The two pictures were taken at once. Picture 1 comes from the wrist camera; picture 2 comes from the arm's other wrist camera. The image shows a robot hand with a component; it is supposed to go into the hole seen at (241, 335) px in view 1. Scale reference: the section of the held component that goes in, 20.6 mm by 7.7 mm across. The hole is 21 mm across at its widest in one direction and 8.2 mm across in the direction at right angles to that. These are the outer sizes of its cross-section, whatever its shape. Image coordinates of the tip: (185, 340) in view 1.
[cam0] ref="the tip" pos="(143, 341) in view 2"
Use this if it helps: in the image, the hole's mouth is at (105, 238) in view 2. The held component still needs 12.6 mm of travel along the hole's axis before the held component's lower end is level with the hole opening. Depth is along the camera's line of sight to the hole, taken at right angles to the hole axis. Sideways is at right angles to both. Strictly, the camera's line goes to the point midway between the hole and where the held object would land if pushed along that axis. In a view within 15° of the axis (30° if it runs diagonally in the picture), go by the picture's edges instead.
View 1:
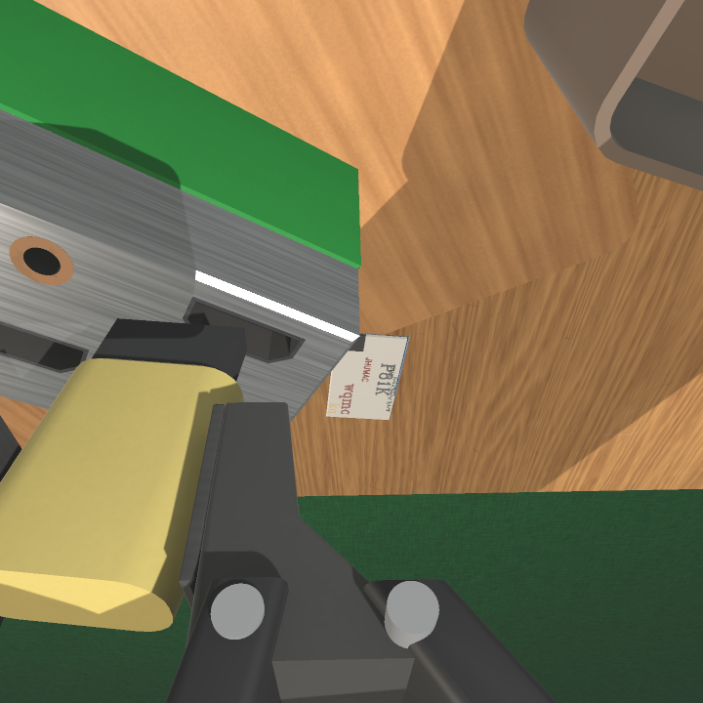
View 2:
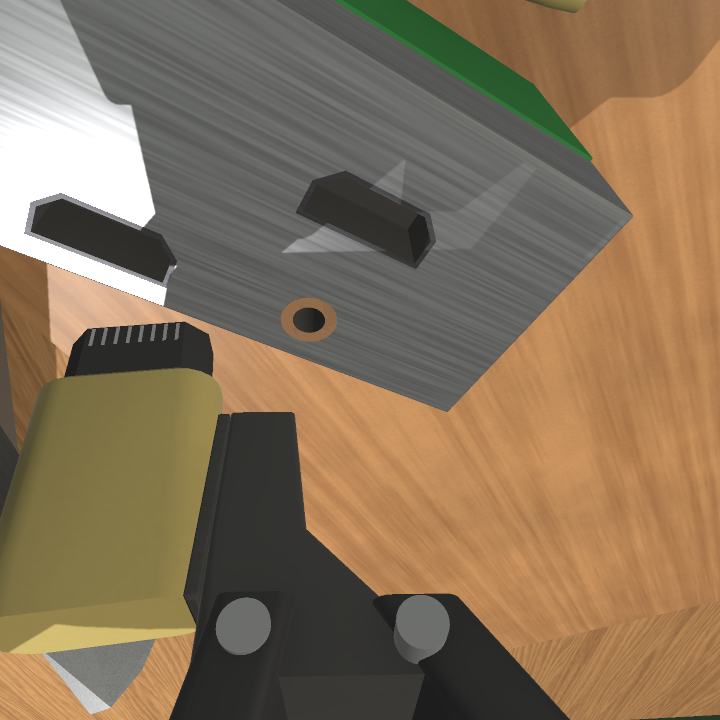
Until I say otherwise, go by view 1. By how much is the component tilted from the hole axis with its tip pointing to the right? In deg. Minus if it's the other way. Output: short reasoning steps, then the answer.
Tip at (185, 340)
30 mm back along its center line: (111, 495)
If it were straight, that would be at (138, 507)
The difference has a component of 29.1 px to the left
At about 8.39 px/mm, that's 29.1 / 8.39 = 3.5 mm
Its rear end leans asin(3.5 / 30) = 7° that way, so its tip points to the right
Final answer: 7

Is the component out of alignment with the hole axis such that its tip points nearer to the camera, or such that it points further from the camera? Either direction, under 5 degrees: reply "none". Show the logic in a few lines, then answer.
If it were straight, the component would be seen about 47° from end-on
It's seen about 45° from end-on
Its rear end leans 47 - 45 = 2° nearer to the camera, so its tip points further from the camera
Final answer: none

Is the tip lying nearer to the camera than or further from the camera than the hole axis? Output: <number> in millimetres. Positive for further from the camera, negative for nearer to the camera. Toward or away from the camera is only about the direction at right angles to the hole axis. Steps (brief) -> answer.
View 1: tip at (185, 340), hole at (241, 335)
View 2: tip at (143, 341), hole at (105, 238)
Let g be the gap along the axis, d the offset away from view 1's camera, and s the offset to the right in view 1
s ≈ -9.3 mm
In view 1 it looks 2.5 mm out along the axis: 0.71 g + 0.7 d + 0.04 s = 2.5
In view 2 it looks 11.6 mm out along the axis: 0.59 g - 0.76 d + 0.26 s = 11.6
Solving: g = 12.6 mm, d = -8.7 mm
Final answer: -8.7

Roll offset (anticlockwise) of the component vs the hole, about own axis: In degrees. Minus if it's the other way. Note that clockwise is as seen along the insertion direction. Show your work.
Across its tip, its midline runs from (123, 336) to (247, 345)
Matched to the hole, that would run from (123, 313) to (242, 366)
So it's rolled about 28° anticlockwise
Final answer: 28
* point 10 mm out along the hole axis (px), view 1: (234, 373)
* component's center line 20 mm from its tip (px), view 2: (126, 447)
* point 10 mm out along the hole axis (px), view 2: (86, 274)
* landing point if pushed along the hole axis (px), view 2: (160, 294)
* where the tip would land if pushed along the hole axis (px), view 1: (198, 290)
